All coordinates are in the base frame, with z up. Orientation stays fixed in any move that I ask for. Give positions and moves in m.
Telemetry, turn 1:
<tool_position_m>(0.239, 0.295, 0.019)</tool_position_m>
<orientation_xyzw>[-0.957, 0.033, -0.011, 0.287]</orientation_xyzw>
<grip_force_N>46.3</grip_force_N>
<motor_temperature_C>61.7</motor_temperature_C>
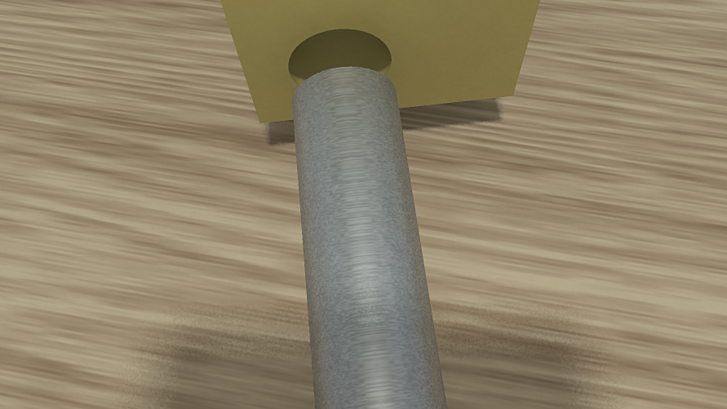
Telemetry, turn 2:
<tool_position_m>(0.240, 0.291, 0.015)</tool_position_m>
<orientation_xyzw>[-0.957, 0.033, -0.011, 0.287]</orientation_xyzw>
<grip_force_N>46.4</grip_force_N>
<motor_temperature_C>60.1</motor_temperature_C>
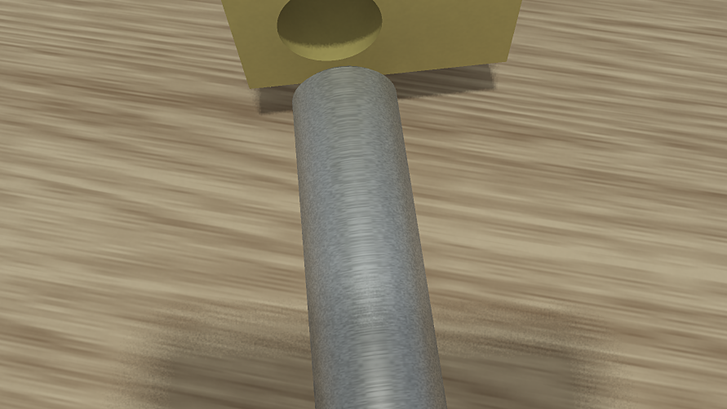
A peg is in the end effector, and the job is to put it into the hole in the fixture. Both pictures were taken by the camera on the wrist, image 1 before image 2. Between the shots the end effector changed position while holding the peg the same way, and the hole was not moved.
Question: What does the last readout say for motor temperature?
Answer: 60.1 C
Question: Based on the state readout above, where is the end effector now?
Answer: (0.240, 0.291, 0.015)
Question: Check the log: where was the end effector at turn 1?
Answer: (0.239, 0.295, 0.019)
